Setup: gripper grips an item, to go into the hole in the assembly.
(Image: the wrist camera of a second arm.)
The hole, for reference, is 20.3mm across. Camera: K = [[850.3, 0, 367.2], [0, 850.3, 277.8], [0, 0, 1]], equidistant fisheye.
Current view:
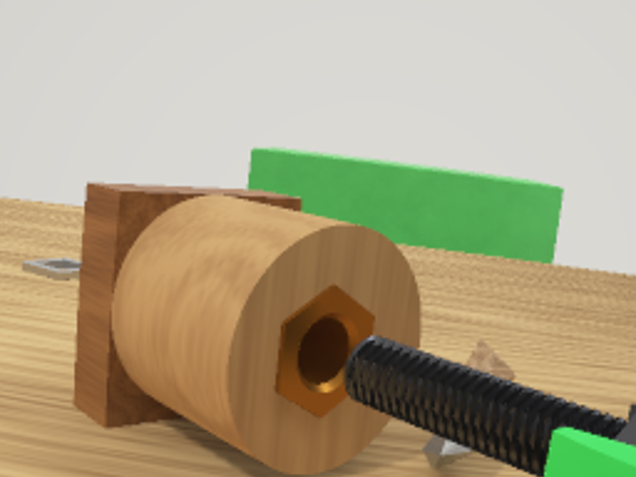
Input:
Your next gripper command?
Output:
It's lined up and straight, so push it straight in.
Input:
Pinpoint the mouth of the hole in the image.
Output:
[328, 353]
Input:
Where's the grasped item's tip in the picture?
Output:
[368, 368]
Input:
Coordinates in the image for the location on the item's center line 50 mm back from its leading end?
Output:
[512, 423]
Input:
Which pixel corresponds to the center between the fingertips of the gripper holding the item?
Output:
[591, 450]
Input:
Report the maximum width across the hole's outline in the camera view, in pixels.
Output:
69 px
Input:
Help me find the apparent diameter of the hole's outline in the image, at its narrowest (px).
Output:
48 px
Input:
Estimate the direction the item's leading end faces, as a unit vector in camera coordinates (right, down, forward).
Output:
[-0.70, -0.20, 0.69]
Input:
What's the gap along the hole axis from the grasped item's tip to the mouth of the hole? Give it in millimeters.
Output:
16 mm
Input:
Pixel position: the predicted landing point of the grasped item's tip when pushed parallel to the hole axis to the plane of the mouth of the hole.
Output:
[328, 353]
